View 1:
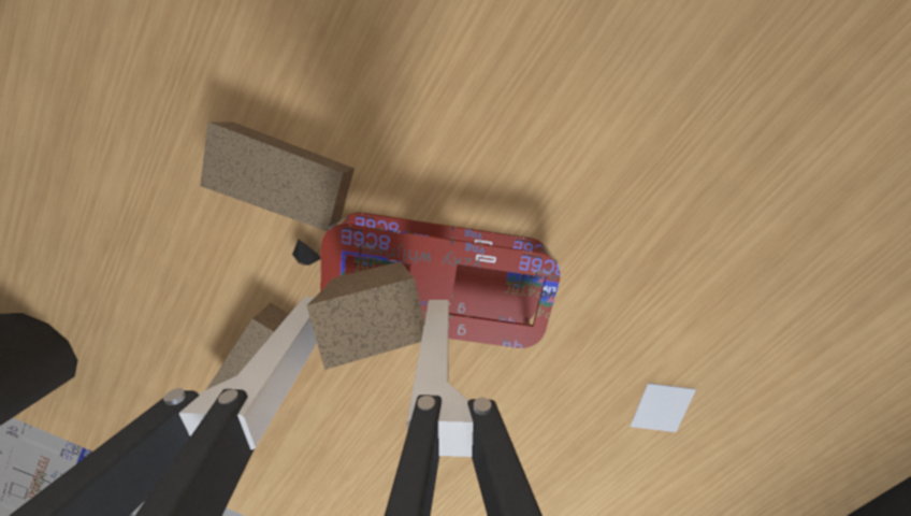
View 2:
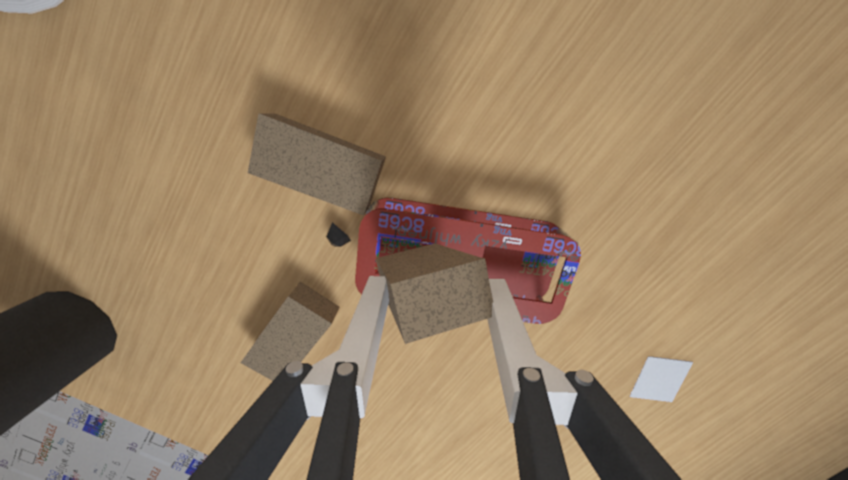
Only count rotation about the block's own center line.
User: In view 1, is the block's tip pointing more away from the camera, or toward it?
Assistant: Away
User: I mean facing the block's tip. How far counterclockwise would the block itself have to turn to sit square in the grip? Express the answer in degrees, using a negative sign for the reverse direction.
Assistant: 14
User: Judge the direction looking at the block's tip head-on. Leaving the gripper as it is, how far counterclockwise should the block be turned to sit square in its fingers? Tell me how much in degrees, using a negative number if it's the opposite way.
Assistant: 14
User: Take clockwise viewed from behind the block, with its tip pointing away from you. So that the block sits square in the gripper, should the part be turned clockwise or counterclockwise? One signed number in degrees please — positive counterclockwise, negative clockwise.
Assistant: -14
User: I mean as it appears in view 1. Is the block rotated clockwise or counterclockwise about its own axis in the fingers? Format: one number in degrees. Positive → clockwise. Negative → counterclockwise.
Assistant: -14
